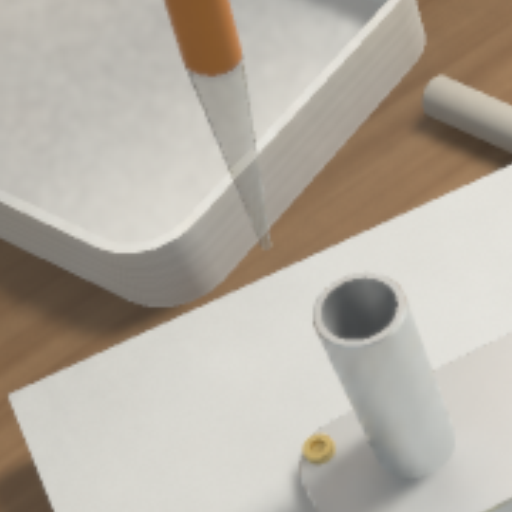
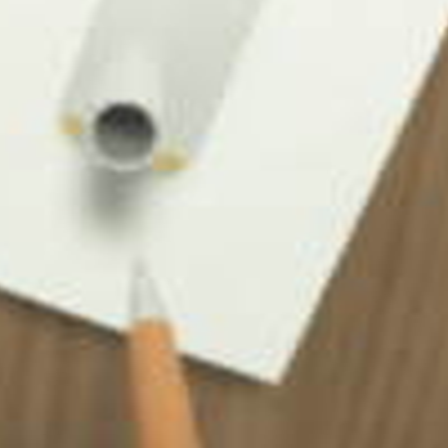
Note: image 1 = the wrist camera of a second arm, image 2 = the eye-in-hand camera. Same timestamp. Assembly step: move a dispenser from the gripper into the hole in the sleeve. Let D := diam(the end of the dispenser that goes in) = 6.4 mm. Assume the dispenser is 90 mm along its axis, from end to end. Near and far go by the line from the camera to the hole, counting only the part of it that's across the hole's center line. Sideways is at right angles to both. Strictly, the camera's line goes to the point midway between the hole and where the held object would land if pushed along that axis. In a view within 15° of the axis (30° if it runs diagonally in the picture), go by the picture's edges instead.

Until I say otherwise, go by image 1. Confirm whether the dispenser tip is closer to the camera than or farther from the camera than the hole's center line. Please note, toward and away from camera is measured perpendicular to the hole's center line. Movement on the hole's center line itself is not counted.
Closer
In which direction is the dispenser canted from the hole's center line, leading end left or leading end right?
Left
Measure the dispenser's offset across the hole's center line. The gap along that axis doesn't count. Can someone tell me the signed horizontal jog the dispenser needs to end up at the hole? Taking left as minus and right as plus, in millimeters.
+8.5 mm
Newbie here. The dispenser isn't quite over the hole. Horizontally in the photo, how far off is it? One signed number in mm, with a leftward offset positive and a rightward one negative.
+8.5 mm
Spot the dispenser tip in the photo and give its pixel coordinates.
[266, 246]
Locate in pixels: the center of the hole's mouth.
[359, 308]
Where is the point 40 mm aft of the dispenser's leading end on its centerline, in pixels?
[202, 19]
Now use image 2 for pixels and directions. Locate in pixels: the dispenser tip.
[137, 255]
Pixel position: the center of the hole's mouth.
[123, 133]
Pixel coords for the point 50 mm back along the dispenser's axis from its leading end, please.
[159, 390]
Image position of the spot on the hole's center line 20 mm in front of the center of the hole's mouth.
[117, 169]
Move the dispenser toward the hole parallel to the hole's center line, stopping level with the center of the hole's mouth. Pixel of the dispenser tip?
[144, 190]
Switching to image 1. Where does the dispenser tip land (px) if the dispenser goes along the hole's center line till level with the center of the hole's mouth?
[325, 368]
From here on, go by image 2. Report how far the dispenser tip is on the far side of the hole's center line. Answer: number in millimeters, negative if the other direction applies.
10.6
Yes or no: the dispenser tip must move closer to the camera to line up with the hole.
Yes
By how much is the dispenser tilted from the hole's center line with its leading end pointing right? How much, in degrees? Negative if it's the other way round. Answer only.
-5
